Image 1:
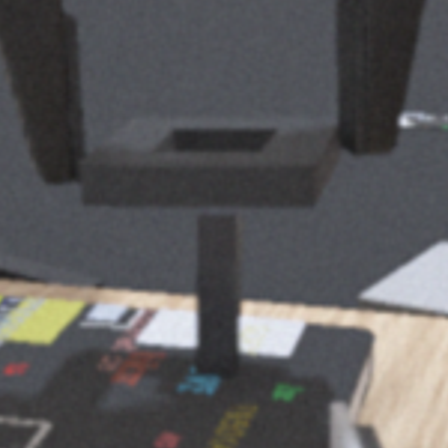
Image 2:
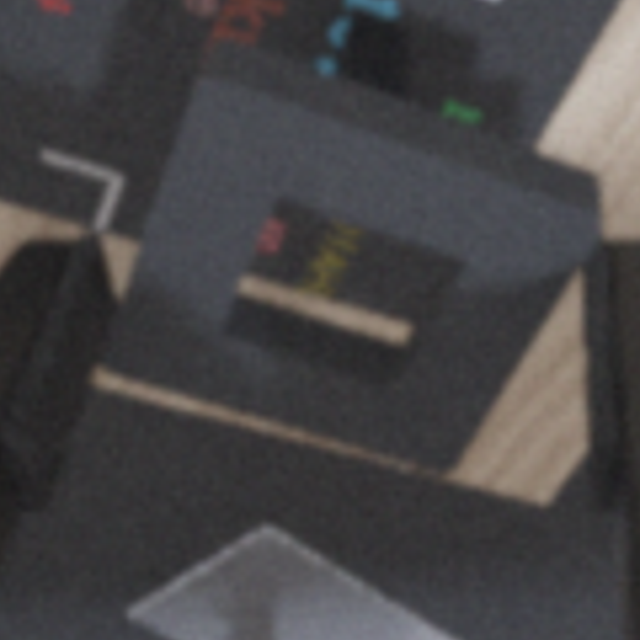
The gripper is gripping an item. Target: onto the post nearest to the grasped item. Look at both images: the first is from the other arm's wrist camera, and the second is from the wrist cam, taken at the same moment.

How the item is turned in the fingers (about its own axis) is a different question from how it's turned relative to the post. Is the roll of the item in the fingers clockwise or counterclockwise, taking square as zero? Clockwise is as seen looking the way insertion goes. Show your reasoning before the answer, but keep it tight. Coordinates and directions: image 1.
Across its leading end, its midline runs from [107, 179] to [330, 180]
Square in the fingers, that would run from [106, 190] to [325, 169]
So it's rolled about 24° clockwise
=> clockwise

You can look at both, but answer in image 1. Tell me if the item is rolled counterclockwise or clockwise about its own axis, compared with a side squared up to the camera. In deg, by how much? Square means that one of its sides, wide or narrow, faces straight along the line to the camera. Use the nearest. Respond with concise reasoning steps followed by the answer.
Across its leading end, its midline runs from [107, 179] to [330, 180]
Square to the camera, that would run from [104, 184] to [330, 175]
So it's rolled about 11° clockwise
=> clockwise, 11 deg

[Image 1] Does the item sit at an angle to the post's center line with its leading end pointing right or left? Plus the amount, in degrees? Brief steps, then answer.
Leading end at [217, 180]
10 mm back along its center line: [215, 122]
If it were straight, that would be at [218, 122]
The difference has a component of 3.6 px left
At about 5.93 px/mm, that's 3.6 / 5.93 = 0.6 mm
Its tail end leans asin(0.6 / 10) = 3° that way, so its leading end points right
=> right, 3 deg

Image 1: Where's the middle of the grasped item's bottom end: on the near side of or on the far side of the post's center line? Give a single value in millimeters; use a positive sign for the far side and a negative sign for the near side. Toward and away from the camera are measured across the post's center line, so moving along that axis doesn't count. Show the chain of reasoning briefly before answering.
Image 1: leading end at [217, 180], post at [221, 209]
Image 2: leading end at [348, 252], post at [361, 201]
Let g be the gap along the axis, d the offset away from image 1's camera, and s the offset to the right in image 1
s ≈ -0.7 mm
In image 1 it looks 5.1 mm out along the axis: 0.97 g + 0.26 d = 5.1
In image 2 it looks 5.1 mm out along the axis: 0.63 g - 0.77 d + 0.1 s = 5.1
Solving: g = 5.8 mm, d = -2.0 mm
=> -2.0
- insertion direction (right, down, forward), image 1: [-0.02, 0.94, 0.33]
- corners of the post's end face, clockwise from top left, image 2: [342, 166], [405, 188], [380, 235], [318, 215]
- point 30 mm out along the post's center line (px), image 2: [348, 422]
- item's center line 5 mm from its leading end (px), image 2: [343, 285]
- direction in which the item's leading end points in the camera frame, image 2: [0.00, -0.61, 0.79]
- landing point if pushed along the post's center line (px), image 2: [351, 215]
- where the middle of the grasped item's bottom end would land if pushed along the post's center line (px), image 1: [216, 212]
